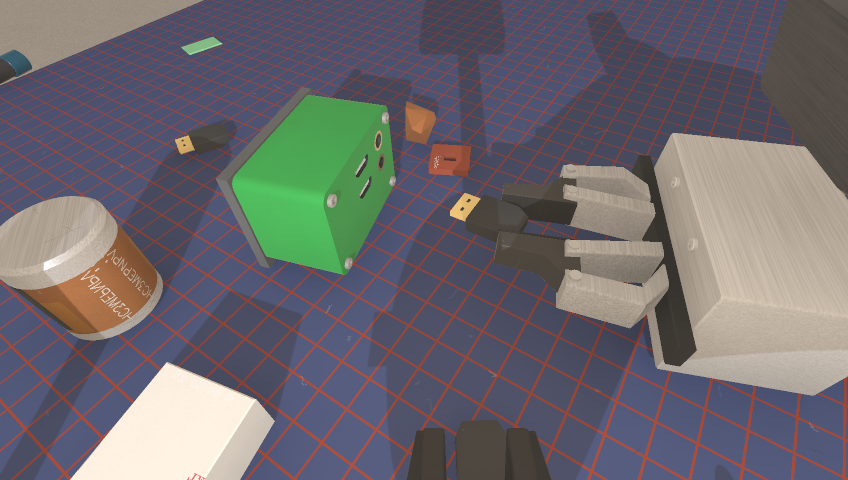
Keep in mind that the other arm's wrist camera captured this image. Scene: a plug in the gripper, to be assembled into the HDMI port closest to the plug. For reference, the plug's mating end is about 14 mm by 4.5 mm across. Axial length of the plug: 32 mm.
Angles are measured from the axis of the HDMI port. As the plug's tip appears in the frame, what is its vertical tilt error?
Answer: Tip tilted up
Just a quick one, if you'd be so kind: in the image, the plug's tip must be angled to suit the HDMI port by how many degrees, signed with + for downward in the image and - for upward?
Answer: +9°
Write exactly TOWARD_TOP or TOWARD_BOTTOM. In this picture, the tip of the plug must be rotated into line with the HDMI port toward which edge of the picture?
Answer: TOWARD_BOTTOM
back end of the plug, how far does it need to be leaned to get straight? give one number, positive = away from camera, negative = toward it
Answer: +11°
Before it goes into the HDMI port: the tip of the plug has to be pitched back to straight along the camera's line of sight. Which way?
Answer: Toward the lens
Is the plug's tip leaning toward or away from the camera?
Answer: It's leaning away from the camera.
